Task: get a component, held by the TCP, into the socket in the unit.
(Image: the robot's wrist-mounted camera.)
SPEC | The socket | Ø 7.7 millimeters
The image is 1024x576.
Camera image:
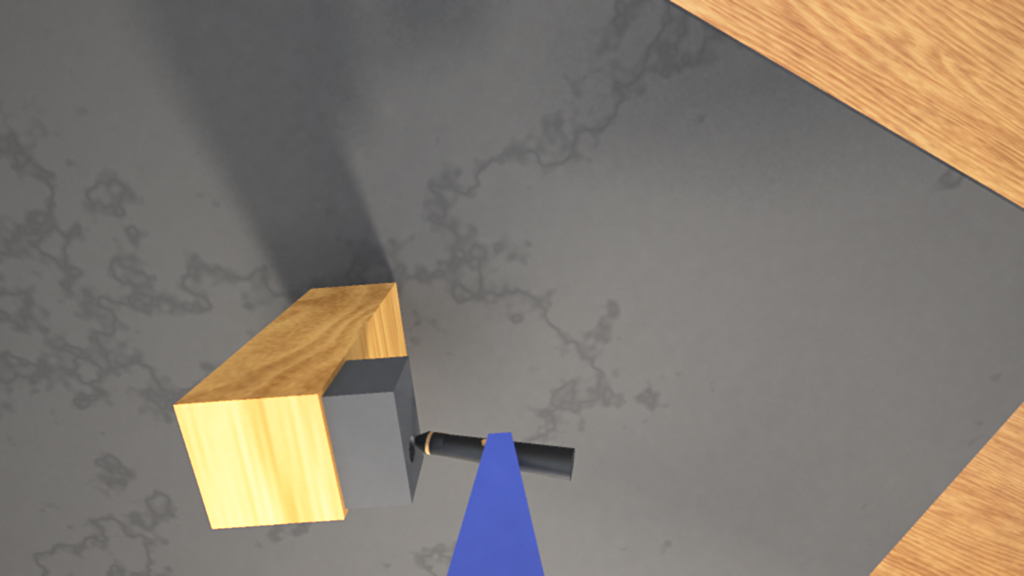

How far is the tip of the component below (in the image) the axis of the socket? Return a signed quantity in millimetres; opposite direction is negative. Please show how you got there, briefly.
Tip at (416, 440), socket at (412, 449)
Gap along the axis ≈ 0.5 mm
Pushed straight in, it lands at (414, 440)
Its miss has a component of 8.4 px toward the top of the picture
Scale that way ≈ 3.28 px/mm
Offset = 8.4 / 3.28 = 2.6 mm
Final answer: -2.6

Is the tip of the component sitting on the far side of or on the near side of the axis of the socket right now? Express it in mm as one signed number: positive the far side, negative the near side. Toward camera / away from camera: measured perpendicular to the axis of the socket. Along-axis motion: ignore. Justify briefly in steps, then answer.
Tip at (416, 440), socket at (412, 449)
Gap along the axis ≈ 0.5 mm
Pushed straight in, it lands at (414, 440)
Its miss has a component of 2.6 px to the far side
Scale that way ≈ 0.7 px/mm
Offset = 2.6 / 0.7 = 3.7 mm
Final answer: 3.7

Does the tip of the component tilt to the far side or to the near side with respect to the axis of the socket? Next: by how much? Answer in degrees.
far side, 9°

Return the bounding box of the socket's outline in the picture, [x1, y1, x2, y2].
[409, 436, 414, 462]

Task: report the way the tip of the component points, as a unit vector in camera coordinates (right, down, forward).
[-0.97, -0.07, 0.22]

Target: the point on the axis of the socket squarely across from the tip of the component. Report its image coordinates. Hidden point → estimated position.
(413, 449)

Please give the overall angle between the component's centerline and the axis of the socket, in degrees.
15°
